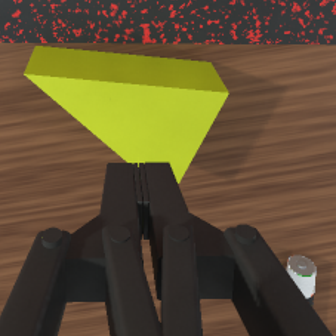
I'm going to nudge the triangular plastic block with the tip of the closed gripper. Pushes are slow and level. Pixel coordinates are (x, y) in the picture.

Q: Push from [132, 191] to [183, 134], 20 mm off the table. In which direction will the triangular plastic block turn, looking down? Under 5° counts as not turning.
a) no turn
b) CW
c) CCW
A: c
